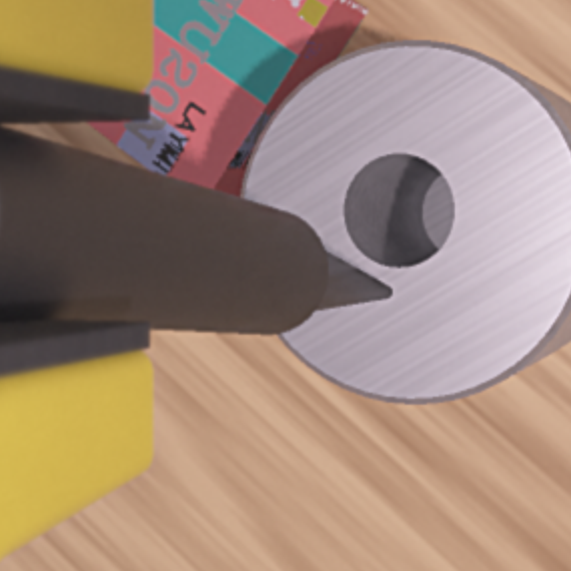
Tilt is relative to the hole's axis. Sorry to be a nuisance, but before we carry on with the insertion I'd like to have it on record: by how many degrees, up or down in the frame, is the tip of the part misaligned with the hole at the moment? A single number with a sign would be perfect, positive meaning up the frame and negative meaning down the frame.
-5°
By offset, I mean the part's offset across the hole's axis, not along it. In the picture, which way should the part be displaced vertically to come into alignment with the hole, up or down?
Up
